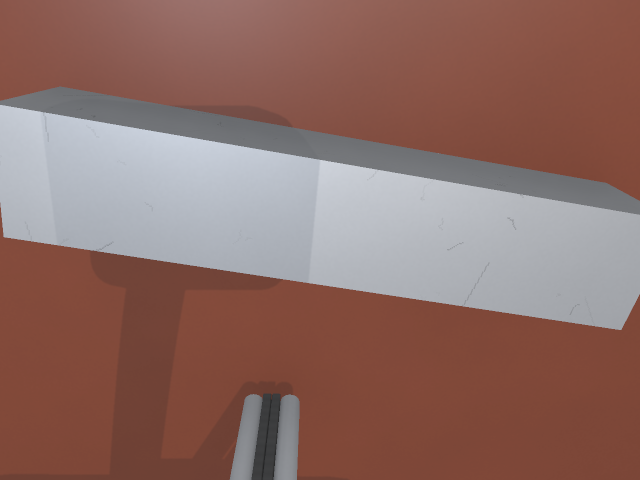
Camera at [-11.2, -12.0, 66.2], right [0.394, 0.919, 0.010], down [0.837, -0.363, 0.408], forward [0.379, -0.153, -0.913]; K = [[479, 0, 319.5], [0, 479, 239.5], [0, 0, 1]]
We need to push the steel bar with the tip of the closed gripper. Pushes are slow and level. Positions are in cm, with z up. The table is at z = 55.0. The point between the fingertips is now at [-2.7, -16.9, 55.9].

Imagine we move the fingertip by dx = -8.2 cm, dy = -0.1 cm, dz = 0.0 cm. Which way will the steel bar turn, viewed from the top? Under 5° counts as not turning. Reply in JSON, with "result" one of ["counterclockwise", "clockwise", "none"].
{"result": "clockwise"}

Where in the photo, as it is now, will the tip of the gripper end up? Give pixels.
[103, 140]

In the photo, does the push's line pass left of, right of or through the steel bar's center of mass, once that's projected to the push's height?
Left of it

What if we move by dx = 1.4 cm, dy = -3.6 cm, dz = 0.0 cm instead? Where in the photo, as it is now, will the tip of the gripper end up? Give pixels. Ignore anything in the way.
[184, 478]
